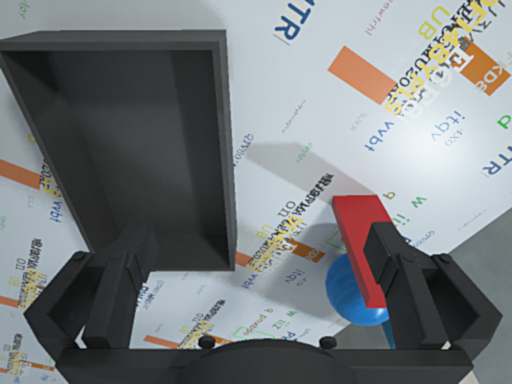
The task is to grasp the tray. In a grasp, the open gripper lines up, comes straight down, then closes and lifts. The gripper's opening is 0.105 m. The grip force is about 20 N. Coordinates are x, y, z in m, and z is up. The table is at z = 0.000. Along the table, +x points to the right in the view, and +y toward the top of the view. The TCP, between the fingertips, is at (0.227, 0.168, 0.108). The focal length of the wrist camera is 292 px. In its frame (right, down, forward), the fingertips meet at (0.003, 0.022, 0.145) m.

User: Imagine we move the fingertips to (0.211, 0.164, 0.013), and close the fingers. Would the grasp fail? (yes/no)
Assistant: no

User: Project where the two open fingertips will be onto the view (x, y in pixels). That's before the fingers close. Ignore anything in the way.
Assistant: (169, 151) and (306, 152)

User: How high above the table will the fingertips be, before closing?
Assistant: 0.013 m
